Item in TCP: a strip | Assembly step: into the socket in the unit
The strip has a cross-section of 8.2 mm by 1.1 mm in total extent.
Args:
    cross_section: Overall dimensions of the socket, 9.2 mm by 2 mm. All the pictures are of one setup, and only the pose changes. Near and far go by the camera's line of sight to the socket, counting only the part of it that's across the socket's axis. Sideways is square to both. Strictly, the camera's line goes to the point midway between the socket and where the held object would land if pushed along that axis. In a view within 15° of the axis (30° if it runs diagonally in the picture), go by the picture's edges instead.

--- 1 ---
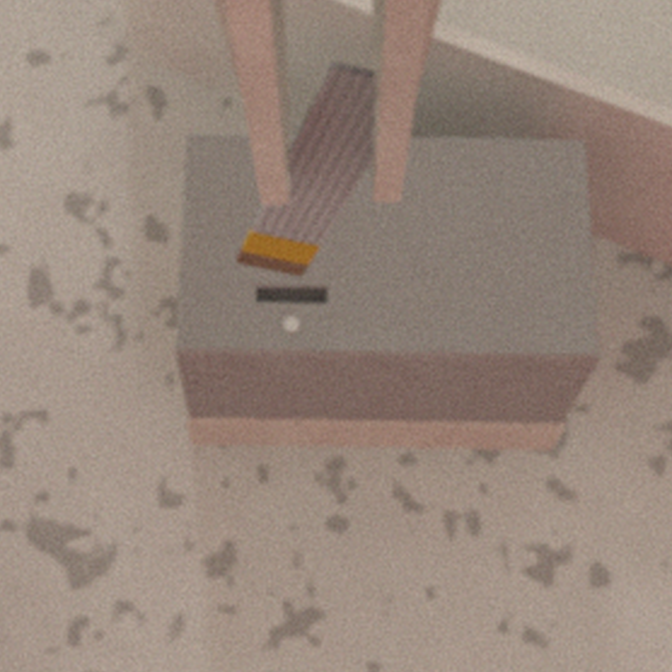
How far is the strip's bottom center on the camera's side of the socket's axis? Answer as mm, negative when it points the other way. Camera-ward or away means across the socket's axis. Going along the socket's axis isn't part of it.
-0.8

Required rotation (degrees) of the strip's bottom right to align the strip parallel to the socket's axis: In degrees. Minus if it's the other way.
12

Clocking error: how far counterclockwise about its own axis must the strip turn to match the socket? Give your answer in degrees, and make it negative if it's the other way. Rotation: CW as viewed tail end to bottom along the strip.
7
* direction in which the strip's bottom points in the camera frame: [-0.22, 0.40, 0.89]

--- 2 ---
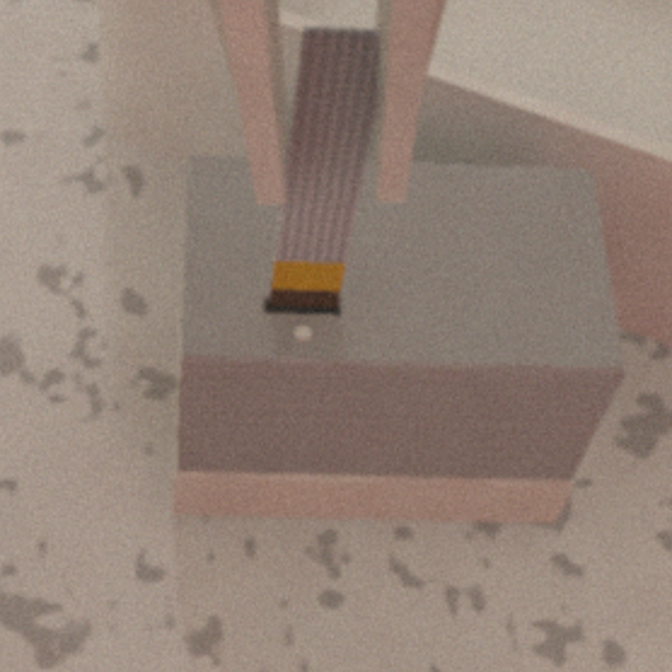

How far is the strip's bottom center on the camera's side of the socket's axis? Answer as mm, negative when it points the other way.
-0.3

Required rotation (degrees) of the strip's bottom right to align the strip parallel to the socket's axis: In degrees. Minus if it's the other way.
0

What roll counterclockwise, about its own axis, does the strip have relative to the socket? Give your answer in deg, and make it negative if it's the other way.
0
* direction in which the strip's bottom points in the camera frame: [-0.09, 0.57, 0.82]

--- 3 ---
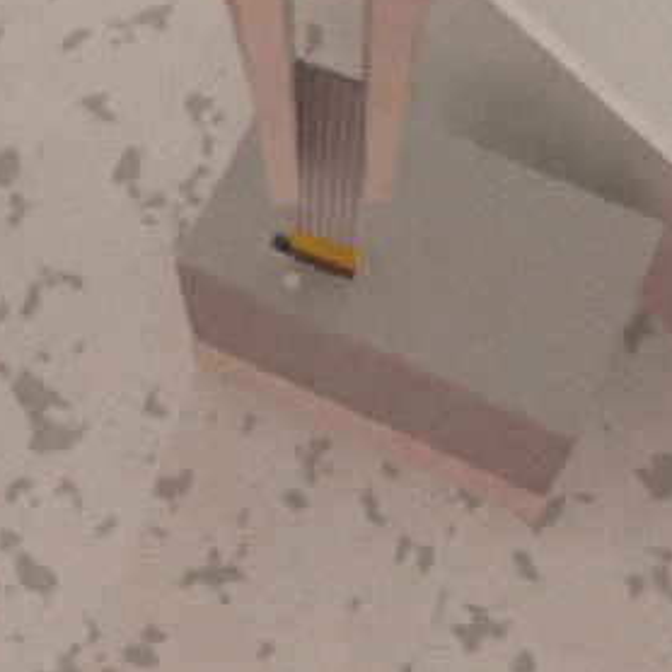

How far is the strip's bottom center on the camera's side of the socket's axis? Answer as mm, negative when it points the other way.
1.6

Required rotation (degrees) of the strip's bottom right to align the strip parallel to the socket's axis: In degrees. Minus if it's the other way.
1

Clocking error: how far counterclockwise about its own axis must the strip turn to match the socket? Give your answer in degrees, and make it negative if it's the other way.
-3
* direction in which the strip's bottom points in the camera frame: [-0.02, 0.39, 0.92]

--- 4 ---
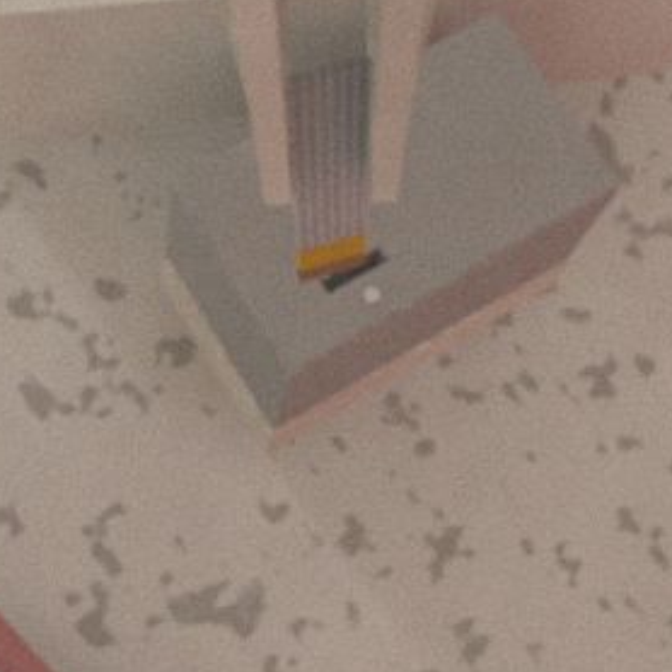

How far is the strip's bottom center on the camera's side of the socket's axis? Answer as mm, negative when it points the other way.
5.0

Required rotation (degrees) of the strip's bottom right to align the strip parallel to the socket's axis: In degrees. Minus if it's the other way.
-7

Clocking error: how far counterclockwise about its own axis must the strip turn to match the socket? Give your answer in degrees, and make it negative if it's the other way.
15
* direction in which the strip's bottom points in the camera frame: [0.02, 0.42, 0.91]

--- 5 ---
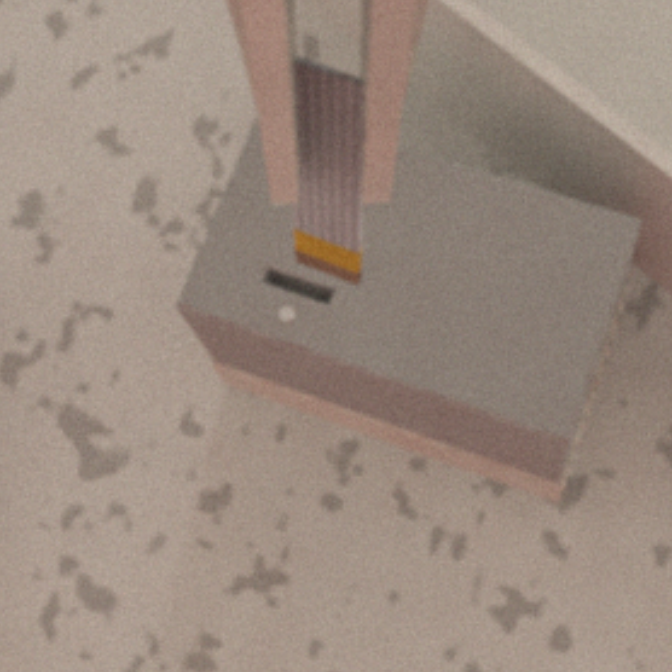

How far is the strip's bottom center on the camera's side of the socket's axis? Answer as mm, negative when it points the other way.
3.1

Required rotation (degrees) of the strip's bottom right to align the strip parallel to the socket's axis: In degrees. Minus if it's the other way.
7

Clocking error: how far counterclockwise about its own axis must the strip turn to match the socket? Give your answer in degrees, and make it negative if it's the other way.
2
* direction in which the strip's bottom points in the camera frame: [0.02, 0.42, 0.91]

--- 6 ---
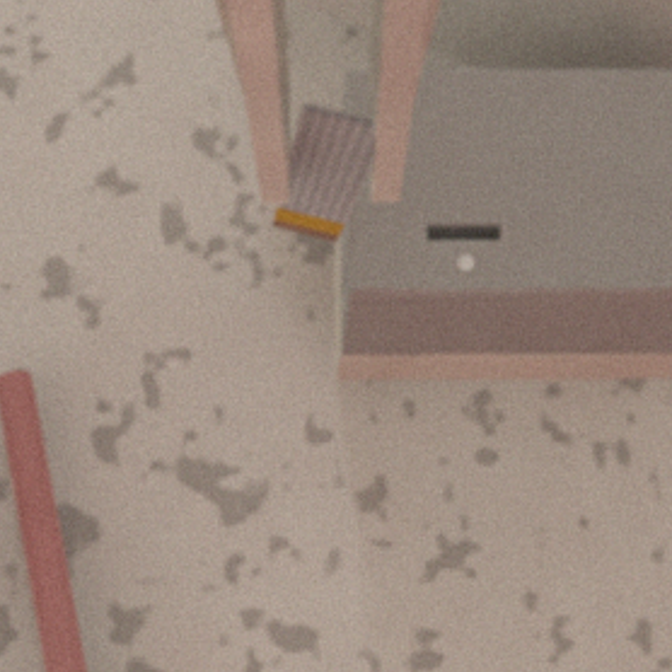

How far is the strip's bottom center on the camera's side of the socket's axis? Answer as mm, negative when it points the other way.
4.0

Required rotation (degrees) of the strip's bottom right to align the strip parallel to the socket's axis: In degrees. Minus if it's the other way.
5

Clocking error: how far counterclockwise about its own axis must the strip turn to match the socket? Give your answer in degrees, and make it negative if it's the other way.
14
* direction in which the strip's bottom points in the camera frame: [-0.08, 0.23, 0.97]

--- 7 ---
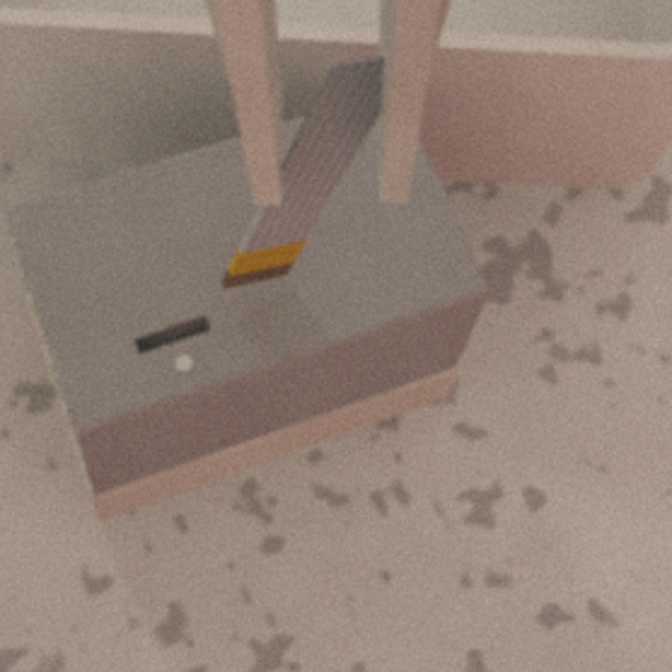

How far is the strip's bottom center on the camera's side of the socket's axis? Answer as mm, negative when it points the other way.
-6.3

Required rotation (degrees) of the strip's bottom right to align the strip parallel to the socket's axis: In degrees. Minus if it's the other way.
11

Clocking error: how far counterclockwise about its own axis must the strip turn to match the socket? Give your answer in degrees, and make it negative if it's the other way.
2
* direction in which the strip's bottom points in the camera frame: [-0.26, 0.45, 0.85]

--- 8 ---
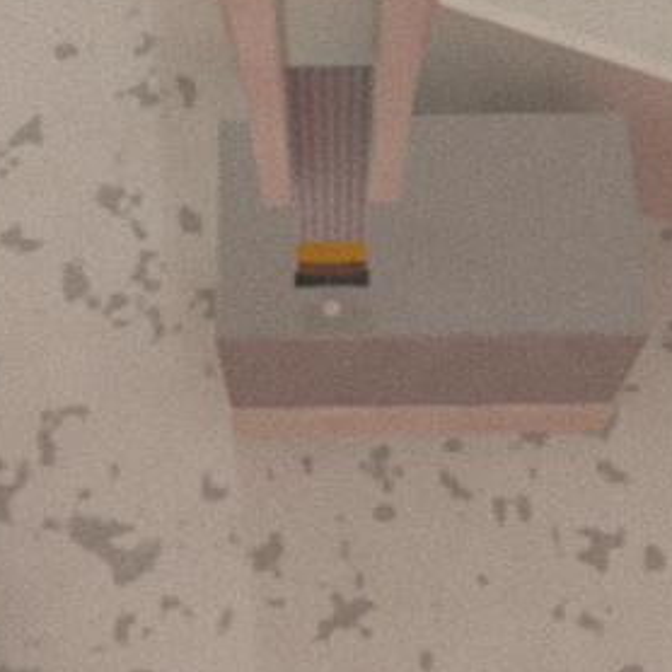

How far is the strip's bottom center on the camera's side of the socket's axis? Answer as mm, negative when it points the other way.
0.0

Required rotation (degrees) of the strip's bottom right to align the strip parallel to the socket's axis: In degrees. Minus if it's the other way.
0

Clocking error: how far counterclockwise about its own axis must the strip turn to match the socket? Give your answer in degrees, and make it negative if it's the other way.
0
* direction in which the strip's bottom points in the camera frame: [0.02, 0.42, 0.91]
